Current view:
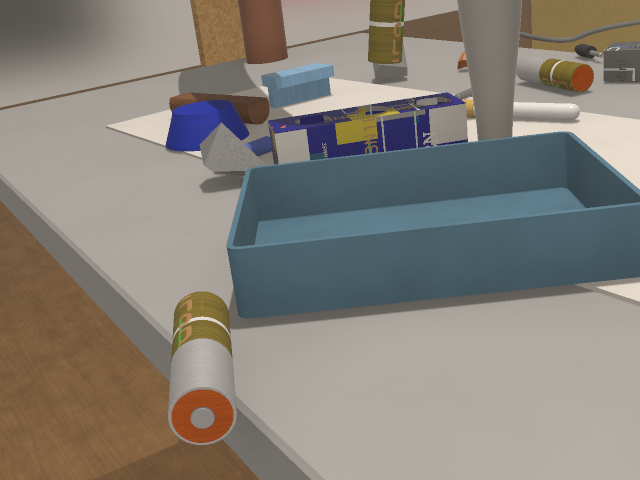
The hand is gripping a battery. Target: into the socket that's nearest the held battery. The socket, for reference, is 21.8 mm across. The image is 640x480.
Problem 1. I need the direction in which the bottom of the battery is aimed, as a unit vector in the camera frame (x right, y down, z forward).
[-0.01, 0.93, 0.36]
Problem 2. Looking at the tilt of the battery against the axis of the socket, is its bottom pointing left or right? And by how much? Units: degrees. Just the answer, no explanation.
8° left
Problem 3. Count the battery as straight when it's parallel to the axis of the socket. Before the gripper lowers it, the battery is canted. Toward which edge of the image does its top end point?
Right
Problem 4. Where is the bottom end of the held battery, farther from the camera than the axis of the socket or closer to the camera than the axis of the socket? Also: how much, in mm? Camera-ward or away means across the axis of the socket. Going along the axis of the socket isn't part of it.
Can't tell exactly from this view: somewhere between 3.0 mm closer and 9.0 mm farther. I'd look again from closer, or from another side.
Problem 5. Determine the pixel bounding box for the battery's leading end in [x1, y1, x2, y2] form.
[367, 58, 401, 64]
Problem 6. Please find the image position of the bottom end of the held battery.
(384, 61)
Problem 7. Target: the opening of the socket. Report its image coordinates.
(371, 110)
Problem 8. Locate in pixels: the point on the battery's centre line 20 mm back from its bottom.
(386, 28)
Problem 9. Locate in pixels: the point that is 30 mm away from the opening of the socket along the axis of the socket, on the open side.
(367, 62)
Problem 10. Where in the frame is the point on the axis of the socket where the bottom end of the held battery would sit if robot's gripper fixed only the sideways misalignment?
(367, 65)
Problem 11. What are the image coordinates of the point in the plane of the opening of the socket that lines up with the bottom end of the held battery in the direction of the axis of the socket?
(388, 106)
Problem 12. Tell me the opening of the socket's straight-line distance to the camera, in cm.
52.4 cm
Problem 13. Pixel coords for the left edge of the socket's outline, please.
(354, 112)
